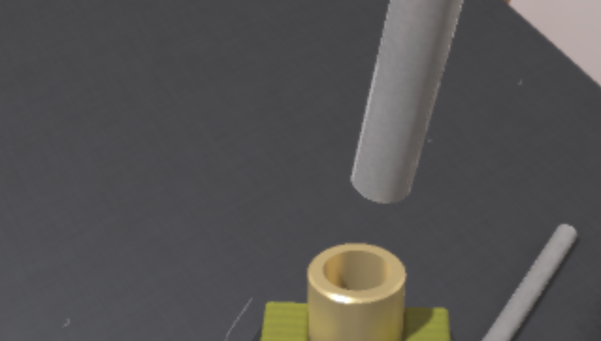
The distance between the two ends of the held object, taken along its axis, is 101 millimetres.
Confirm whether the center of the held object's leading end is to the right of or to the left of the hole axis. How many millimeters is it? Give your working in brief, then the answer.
Leading end at (381, 182), hole at (356, 269)
Gap along the axis ≈ 10.3 mm
Pushed straight in, it lands at (378, 246)
Its miss has a component of 21.6 px to the right
Scale that way ≈ 7.38 px/mm
Offset = 21.6 / 7.38 = 2.9 mm
Answer: right, 2.9 mm
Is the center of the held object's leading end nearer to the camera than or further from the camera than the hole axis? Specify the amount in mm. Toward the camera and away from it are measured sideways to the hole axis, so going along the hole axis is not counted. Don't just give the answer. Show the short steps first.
Leading end at (381, 182), hole at (356, 269)
Gap along the axis ≈ 10.3 mm
Pushed straight in, it lands at (378, 246)
Its miss has a component of 24.2 px further from the camera
Scale that way ≈ 4.3 px/mm
Offset = 24.2 / 4.3 = 5.6 mm
Answer: further, 5.6 mm
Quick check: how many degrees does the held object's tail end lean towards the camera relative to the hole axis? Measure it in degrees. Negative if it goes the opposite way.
11
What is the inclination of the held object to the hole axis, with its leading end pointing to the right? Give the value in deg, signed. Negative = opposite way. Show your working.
Leading end at (381, 182)
20 mm back along its center line: (411, 58)
If it were straight, that would be at (387, 40)
The difference has a component of 24.8 px to the right
At about 8.34 px/mm, that's 24.8 / 8.34 = 3.0 mm
Its tail end leans asin(3.0 / 20) = 9° that way, so its leading end points to the left
Answer: -9
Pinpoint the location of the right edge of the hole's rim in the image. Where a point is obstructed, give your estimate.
(390, 270)
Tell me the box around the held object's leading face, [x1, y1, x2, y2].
[351, 161, 410, 203]
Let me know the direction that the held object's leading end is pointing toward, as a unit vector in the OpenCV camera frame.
[-0.22, 0.73, 0.64]
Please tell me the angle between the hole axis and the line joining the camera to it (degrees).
54°
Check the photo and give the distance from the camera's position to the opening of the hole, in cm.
12.0 cm
